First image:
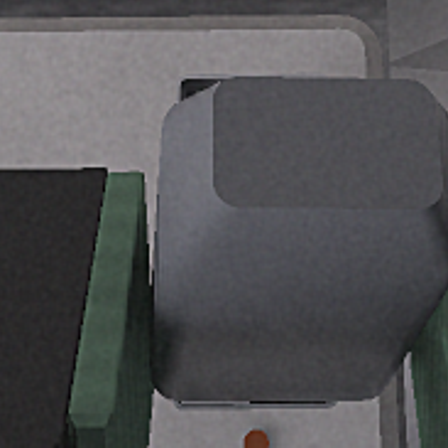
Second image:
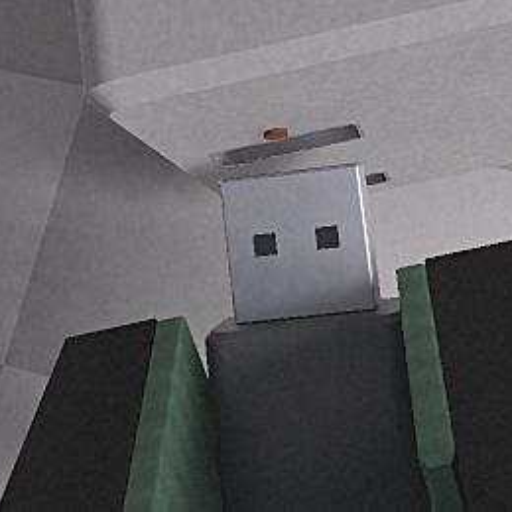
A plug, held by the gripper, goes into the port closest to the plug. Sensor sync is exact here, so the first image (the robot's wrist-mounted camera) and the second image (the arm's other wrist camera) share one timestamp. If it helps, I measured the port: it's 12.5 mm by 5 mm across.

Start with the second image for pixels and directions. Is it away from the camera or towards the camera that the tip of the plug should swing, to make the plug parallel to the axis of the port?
Away
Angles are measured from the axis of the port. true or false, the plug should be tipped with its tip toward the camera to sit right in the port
false
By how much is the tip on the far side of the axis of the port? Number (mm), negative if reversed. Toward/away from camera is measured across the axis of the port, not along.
-0.2
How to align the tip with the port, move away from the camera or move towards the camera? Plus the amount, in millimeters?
Away, 0.2 mm
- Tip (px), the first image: (255, 371)
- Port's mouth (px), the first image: (255, 369)
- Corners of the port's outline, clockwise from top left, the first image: (177, 336), (333, 334), (335, 402), (176, 405)
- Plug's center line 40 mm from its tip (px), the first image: (314, 179)
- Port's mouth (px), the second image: (288, 145)
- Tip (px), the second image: (291, 171)
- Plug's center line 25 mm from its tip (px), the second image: (329, 475)
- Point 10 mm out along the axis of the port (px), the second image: (307, 261)
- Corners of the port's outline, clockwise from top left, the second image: (211, 154), (354, 123), (362, 137), (225, 166)
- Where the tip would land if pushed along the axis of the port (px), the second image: (287, 145)
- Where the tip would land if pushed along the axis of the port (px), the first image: (255, 371)
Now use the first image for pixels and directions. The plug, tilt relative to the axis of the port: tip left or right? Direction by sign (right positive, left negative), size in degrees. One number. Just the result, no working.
-4.6
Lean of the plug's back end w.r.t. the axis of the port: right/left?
Right
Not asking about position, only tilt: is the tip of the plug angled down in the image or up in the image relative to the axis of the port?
Down
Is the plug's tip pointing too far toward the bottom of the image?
Yes
